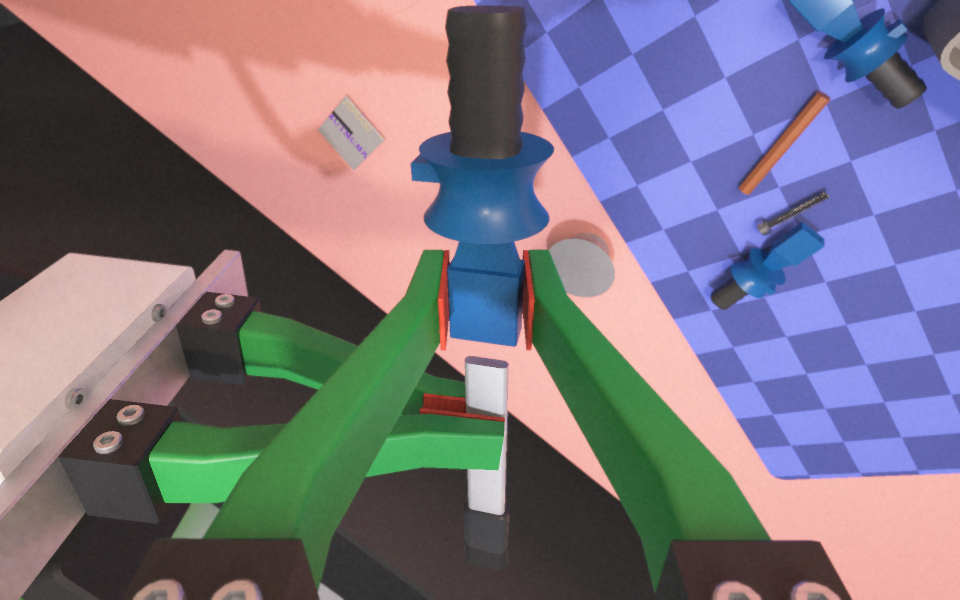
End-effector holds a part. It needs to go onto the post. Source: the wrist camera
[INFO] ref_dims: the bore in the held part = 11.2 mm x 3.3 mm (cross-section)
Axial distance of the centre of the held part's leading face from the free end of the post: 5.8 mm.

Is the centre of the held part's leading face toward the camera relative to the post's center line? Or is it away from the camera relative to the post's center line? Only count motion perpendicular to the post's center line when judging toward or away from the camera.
Away
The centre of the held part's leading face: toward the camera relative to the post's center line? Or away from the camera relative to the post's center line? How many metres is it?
Away, 0.0041 m
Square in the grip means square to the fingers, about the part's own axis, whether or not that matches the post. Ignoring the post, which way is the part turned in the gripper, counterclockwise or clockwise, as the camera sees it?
It's turned clockwise in the gripper.
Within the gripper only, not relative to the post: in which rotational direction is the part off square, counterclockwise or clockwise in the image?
Clockwise
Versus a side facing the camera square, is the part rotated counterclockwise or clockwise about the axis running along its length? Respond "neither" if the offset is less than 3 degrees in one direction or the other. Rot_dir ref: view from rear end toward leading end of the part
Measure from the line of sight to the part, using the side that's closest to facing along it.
Clockwise
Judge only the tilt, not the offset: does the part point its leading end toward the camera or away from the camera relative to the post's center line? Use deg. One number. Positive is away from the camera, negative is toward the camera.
0
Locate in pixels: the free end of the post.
[486, 362]
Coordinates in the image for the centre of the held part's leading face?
[486, 332]
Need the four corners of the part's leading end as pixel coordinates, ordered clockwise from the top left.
[458, 318], [522, 327], [516, 348], [449, 338]
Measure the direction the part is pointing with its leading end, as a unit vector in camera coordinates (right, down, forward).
[0.00, 0.84, 0.54]
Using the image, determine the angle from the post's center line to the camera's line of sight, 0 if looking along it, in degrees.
50 degrees
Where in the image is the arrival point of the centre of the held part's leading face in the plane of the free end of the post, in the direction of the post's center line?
[486, 351]
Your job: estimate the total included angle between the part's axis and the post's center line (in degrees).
0 degrees
